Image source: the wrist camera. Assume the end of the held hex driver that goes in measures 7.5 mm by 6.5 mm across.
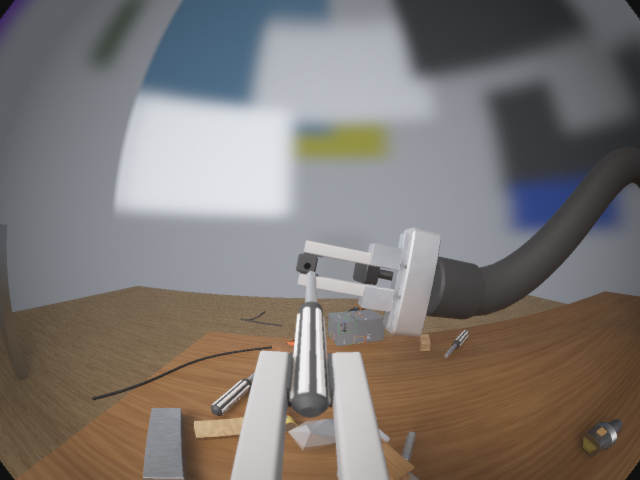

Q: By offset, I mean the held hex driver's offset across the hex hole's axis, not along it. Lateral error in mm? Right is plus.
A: 2.1 mm
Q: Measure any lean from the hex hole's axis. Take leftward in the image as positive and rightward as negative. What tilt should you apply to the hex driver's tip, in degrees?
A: 2°
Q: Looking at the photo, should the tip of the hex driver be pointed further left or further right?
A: It should be pointed further left.
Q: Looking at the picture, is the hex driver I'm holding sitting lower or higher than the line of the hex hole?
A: lower
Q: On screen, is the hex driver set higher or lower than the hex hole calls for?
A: lower
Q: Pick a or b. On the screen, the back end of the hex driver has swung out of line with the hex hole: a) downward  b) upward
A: a
